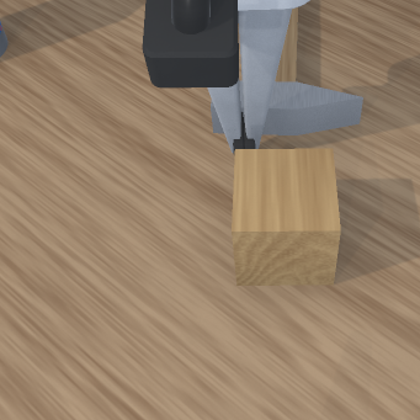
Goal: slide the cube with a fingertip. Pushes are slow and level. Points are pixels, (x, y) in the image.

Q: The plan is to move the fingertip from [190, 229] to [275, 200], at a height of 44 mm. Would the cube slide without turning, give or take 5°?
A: Yes.
